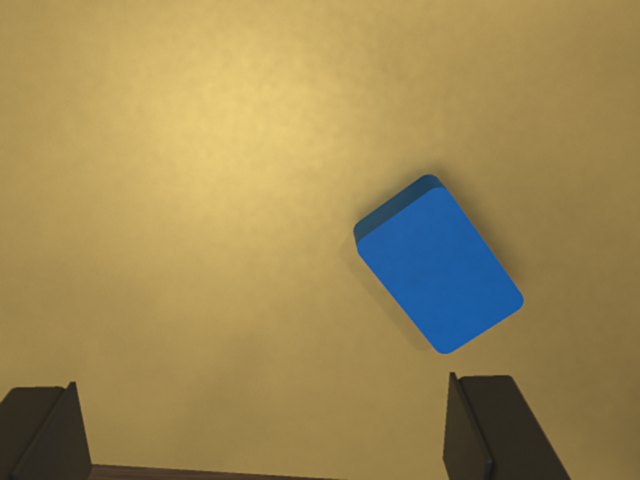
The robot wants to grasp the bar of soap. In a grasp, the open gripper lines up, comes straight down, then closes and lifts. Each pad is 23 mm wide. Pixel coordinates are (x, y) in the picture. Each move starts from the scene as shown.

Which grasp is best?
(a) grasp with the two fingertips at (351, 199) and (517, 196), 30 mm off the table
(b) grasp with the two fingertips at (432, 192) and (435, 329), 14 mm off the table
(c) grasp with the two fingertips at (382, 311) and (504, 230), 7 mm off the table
(c)

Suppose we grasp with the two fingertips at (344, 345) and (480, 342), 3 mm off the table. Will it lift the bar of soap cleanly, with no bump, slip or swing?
No.

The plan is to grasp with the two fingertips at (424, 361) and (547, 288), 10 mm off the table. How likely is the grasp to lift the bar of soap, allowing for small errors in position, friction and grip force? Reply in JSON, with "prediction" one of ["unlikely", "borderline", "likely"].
{"prediction": "borderline"}

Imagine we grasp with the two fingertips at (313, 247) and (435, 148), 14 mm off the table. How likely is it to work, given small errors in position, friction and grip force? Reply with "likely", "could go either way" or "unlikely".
unlikely

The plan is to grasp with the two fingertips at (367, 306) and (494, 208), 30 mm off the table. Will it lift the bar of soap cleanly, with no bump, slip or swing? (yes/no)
no

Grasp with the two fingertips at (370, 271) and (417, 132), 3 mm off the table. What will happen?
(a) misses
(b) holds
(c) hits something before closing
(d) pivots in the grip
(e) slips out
c

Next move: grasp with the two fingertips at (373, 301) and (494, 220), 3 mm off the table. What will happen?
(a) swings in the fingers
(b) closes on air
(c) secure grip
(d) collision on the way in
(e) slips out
c

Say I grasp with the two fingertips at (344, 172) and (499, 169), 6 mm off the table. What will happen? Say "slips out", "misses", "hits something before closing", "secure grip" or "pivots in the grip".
slips out
